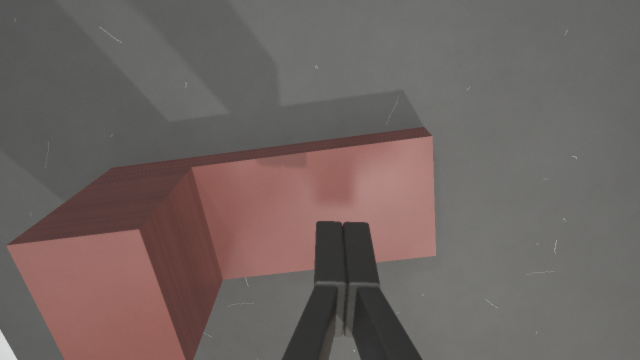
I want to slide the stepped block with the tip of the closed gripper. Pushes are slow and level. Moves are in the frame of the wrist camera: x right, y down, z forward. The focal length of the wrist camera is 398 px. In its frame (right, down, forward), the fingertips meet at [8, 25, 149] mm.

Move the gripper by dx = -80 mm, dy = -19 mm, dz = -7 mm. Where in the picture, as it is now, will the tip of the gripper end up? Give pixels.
[115, 196]

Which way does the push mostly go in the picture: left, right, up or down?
left

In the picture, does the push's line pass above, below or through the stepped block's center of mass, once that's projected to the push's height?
Above it

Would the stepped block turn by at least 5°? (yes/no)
yes
